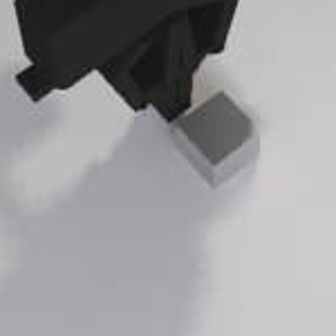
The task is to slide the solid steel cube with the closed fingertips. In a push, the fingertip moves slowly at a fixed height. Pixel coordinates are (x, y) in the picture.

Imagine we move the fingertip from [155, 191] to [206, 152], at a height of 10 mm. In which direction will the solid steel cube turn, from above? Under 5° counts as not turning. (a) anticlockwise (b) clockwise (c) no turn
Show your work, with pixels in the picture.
In the picture, it goes mostly right.
The center of mass is at [218, 140].
The push's line passes through the center of mass.
Pushing right, through the center of mass, slides it with almost no turn.
Answer: c
